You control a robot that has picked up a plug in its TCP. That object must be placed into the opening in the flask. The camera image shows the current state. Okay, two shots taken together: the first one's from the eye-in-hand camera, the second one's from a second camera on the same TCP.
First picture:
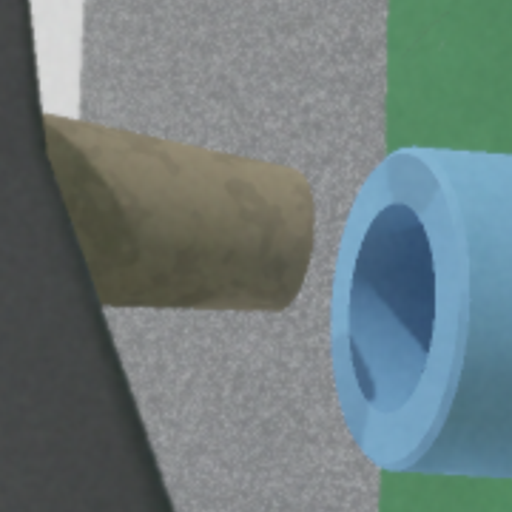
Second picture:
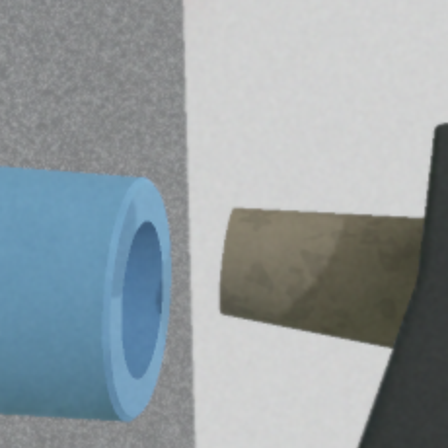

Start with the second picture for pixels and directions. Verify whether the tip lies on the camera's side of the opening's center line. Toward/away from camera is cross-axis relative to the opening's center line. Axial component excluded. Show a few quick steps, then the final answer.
The second picture: tip at (228, 261), opening at (143, 300)
The first picture: tip at (282, 240), opening at (389, 307)
Let g be the gap along the axis, d the offset away from the second picture's camera, and s the offset downward in the second picture
s ≈ -3.5 mm
In the second picture it looks 6.2 mm out along the axis: 0.97 g + 0.24 d = 6.2
In the first picture it looks -3.5 mm across the axis (down is positive): -0.96 d + 0.29 s = -3.5
Solving: g = 5.8 mm, d = 2.6 mm
Answer: No
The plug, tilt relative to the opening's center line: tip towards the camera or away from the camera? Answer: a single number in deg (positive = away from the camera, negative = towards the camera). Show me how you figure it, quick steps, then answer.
If it were straight, the plug would be seen about 80° from end-on
It's seen about 84° from end-on
Its rear end leans 84 - 80 = 4° away from the camera, so its tip points towards the camera
Answer: -4
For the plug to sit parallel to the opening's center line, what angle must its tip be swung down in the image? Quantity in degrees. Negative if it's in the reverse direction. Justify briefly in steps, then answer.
Tip at (228, 261)
10 mm back along its center line: (354, 277)
If it were straight, that would be at (354, 270)
The difference has a component of 6.6 px down in the image
At about 12.39 px/mm, that's 6.6 / 12.39 = 0.5 mm
Its rear end leans asin(0.5 / 10) = 3° that way, so its tip points up in the image
Answer: 3
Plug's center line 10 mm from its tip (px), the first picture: (122, 219)
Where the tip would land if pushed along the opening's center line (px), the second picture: (154, 255)
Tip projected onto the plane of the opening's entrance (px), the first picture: (375, 247)
